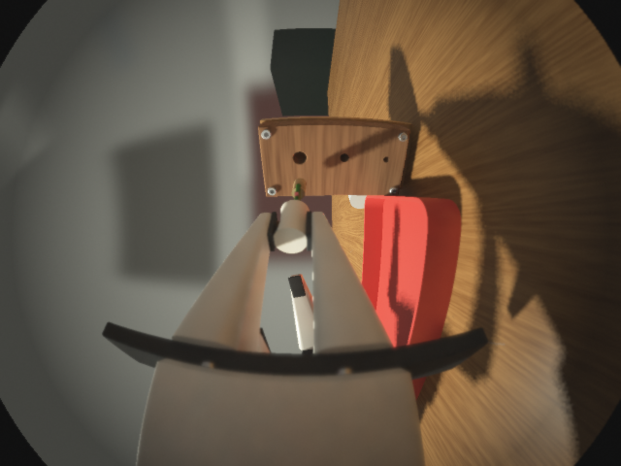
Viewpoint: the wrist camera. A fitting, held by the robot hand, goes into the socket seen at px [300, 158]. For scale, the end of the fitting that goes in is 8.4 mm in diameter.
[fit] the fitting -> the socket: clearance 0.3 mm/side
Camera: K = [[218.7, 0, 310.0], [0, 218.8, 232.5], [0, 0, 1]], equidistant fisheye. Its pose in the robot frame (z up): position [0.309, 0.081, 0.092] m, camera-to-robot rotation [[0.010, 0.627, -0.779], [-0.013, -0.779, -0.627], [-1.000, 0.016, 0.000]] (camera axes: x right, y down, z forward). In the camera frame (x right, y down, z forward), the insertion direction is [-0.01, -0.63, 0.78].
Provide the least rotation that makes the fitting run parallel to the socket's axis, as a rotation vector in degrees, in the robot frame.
[0, 3, 1]
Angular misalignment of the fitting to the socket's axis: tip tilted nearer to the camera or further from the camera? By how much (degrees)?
1° nearer
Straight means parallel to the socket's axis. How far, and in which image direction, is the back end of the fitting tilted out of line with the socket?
3° to the left
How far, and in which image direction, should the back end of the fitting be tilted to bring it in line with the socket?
3° to the right
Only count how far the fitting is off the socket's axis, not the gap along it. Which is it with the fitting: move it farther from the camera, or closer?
Move it closer to the camera, 14.7 mm.
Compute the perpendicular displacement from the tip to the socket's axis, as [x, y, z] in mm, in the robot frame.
[0.0, 14.8, 0.0]
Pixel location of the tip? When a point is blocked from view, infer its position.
[300, 183]
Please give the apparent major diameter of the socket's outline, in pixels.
13
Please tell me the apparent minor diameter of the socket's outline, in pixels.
12
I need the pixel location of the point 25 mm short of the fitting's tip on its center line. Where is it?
[296, 202]
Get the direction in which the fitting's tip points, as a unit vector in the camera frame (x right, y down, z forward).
[0.04, -0.64, 0.77]
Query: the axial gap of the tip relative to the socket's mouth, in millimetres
9.3
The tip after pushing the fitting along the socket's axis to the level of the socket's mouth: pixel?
[300, 177]
